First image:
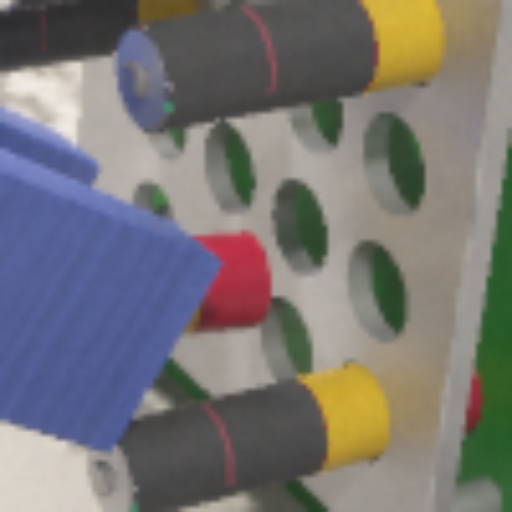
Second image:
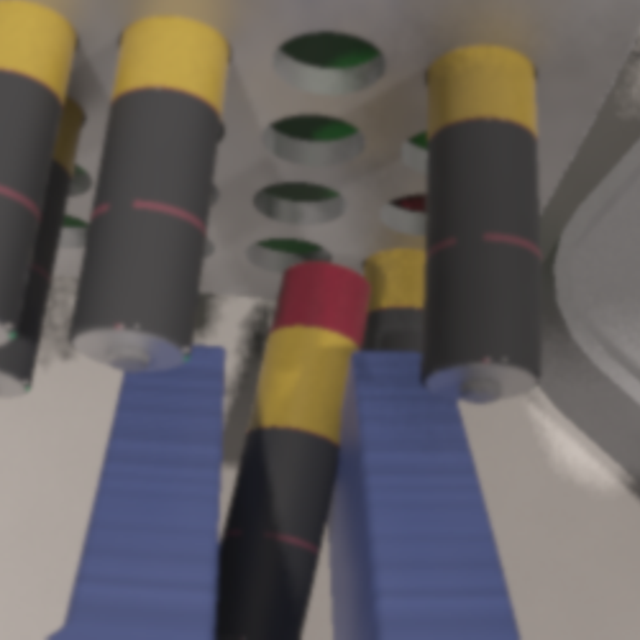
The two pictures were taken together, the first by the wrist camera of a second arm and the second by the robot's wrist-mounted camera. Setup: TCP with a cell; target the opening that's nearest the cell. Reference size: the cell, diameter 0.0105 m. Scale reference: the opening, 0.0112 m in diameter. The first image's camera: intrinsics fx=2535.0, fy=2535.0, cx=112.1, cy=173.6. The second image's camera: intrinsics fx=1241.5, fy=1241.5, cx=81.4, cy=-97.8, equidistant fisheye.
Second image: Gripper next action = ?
Swing the cell's back end 6° right and 4° away from the camera, pivoting on its leading end. Shift the cell 4 mm left and 3 mm toward the camera. Then guide it straight in.
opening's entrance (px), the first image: (299, 228)
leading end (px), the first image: (251, 279)
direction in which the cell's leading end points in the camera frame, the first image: [0.91, -0.07, 0.40]
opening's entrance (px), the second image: (300, 204)
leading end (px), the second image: (326, 281)
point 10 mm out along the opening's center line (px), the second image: (293, 281)
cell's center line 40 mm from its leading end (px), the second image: (254, 615)
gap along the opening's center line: 8 mm
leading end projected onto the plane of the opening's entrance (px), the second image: (331, 216)
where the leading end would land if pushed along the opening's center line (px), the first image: (317, 264)
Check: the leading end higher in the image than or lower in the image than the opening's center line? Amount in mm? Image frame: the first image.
lower, 4 mm
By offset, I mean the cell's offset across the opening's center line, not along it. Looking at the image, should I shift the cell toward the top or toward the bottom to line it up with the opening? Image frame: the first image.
Shift it toward the top of the image.
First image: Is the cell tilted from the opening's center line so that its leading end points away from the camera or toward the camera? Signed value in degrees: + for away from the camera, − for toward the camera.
-3
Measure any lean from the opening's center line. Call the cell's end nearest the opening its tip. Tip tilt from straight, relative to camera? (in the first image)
3° toward the camera.
